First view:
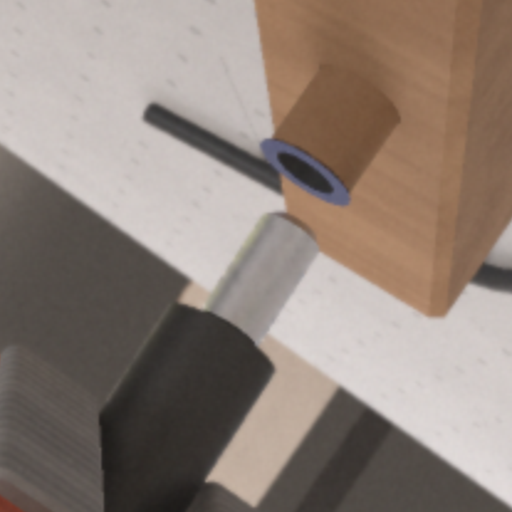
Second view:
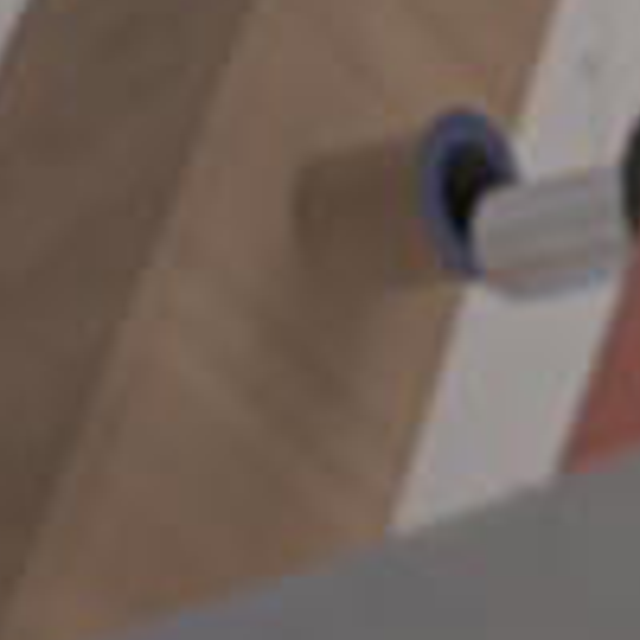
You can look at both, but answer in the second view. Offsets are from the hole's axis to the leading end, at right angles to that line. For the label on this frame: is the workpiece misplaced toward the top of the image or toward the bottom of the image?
Bottom

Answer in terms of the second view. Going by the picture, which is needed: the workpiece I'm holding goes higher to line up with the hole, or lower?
higher

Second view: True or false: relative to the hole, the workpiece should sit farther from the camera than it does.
True

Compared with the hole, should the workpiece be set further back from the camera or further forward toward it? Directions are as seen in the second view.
Further back
